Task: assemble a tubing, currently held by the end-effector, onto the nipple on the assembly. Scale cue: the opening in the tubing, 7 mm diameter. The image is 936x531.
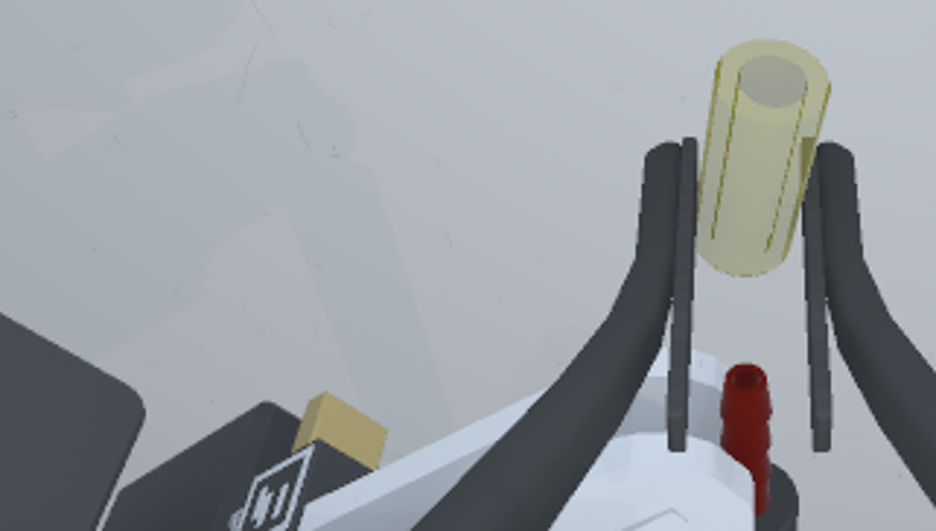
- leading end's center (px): (741,236)
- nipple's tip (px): (745,379)
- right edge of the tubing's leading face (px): (791,239)
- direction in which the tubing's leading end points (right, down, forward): [-0.12, 0.60, 0.79]
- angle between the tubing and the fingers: 81°
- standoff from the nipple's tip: 17.7 mm
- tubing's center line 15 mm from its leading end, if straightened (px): (740,135)
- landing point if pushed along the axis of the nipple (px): (742,338)
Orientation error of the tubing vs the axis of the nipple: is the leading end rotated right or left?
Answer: left
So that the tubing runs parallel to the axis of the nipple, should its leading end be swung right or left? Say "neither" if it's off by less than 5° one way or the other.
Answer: right
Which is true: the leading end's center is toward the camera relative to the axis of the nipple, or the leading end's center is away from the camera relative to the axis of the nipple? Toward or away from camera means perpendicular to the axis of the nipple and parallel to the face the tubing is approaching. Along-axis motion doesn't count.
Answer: away
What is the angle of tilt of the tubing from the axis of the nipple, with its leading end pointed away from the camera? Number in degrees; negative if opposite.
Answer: 10
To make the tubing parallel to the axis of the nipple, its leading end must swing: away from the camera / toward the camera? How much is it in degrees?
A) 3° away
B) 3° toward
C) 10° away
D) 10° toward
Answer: D
